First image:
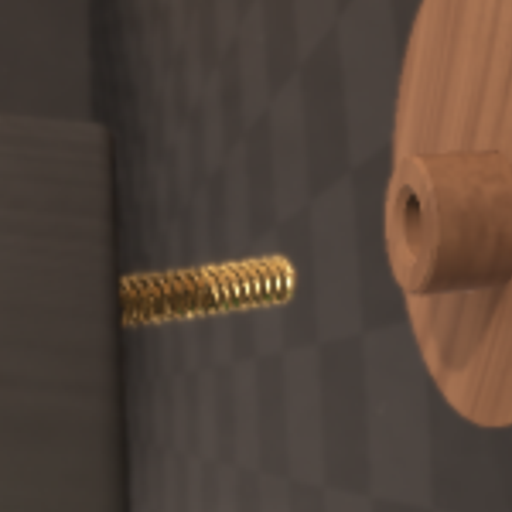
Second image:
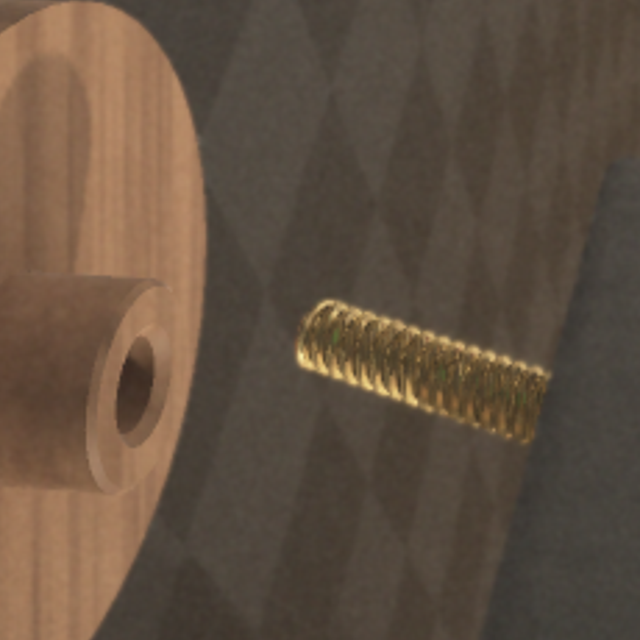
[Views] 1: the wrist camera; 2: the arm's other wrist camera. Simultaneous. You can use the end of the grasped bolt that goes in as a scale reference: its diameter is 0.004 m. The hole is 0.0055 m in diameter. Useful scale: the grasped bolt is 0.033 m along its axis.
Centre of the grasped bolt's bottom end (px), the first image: (283, 279)
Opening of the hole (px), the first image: (407, 225)
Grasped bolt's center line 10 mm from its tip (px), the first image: (176, 294)
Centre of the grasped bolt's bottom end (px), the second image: (315, 332)
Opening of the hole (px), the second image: (144, 385)
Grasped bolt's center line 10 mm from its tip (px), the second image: (465, 383)
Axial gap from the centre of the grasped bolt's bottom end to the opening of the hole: 10.5 mm
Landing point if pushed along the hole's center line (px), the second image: (136, 321)
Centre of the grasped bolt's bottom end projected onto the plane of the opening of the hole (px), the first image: (402, 272)
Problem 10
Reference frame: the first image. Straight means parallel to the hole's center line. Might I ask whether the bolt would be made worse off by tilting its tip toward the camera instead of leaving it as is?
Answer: No
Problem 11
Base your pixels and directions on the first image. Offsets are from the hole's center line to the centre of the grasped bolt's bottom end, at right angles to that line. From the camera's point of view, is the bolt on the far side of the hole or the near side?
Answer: The far side
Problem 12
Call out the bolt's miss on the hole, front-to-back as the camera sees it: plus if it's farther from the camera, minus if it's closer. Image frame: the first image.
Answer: +1.6 mm
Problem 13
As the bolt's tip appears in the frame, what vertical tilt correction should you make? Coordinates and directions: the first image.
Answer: Tip tilted down
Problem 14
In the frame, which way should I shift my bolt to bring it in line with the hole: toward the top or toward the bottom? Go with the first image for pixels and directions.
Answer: top
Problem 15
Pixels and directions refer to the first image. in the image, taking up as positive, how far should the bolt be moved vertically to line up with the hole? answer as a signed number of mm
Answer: +4.0 mm
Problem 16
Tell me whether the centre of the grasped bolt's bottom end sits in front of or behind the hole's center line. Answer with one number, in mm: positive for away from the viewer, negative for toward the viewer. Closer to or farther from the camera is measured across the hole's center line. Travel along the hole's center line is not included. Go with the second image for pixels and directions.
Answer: -2.6
